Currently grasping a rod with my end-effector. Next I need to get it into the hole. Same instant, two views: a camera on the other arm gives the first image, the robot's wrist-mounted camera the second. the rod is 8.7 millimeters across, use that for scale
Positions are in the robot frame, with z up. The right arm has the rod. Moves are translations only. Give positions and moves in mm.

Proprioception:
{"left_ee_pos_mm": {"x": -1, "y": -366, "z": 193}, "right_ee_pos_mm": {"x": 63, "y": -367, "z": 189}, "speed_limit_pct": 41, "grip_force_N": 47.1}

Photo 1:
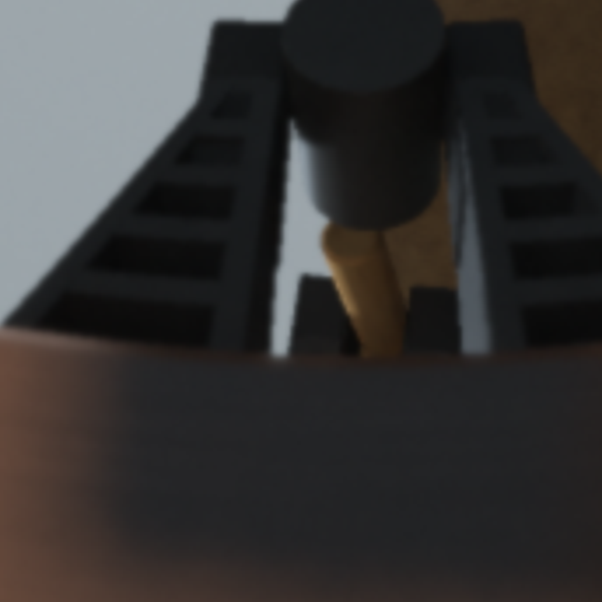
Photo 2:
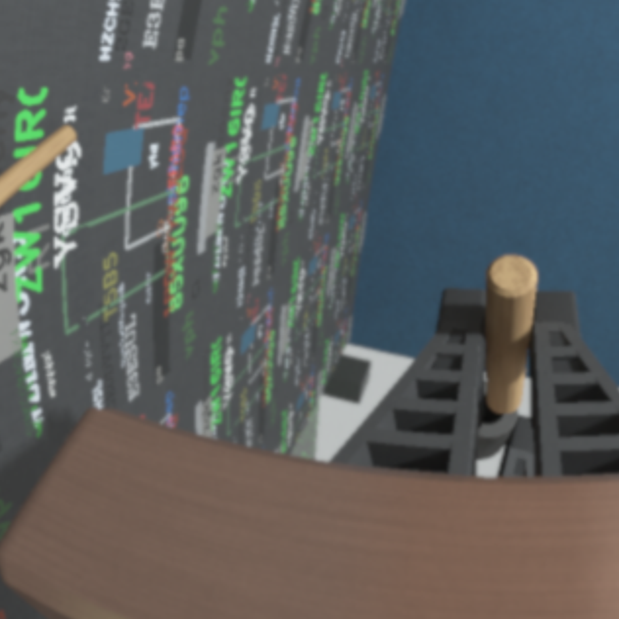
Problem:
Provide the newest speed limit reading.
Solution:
41%

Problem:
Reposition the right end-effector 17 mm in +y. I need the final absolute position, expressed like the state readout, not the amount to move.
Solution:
{"x": 63, "y": -350, "z": 189}
